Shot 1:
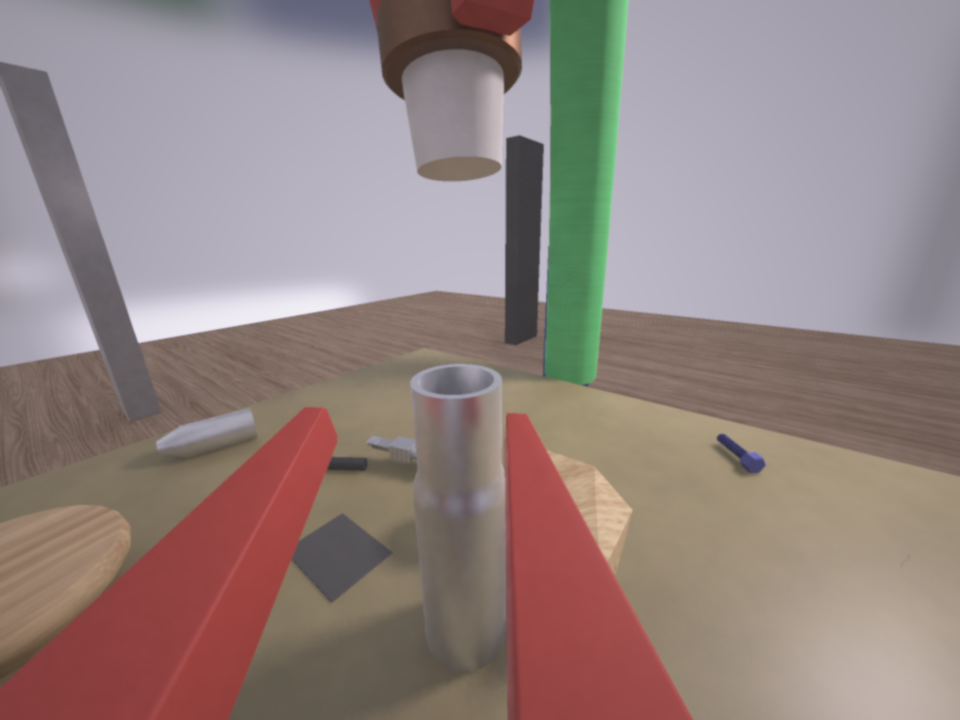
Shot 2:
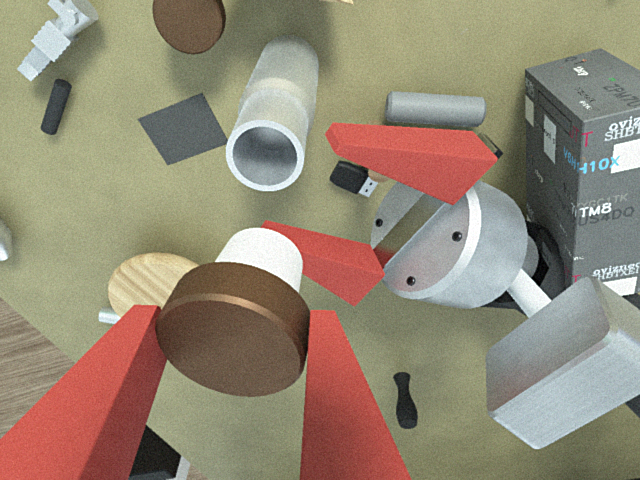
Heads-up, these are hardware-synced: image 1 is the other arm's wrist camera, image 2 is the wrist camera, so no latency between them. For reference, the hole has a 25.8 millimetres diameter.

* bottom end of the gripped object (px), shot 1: (459, 170)
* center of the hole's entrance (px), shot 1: (456, 379)
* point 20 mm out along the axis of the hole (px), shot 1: (454, 321)
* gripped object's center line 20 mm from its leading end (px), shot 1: (453, 84)
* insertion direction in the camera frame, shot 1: [0.02, 0.95, 0.33]
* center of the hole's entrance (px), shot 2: (264, 157)
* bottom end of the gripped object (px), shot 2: (263, 260)
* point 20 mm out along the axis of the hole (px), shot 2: (257, 183)
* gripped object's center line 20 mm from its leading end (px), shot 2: (244, 311)
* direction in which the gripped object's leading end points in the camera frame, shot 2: [0.15, -0.60, 0.78]
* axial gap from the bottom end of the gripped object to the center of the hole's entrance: 62.5 mm
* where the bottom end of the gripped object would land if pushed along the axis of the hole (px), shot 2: (283, 158)
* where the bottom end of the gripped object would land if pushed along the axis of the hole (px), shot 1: (466, 386)
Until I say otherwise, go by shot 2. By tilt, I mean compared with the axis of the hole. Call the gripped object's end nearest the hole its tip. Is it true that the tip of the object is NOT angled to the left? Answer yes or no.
yes
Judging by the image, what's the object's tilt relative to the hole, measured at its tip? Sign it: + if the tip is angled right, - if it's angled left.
7°
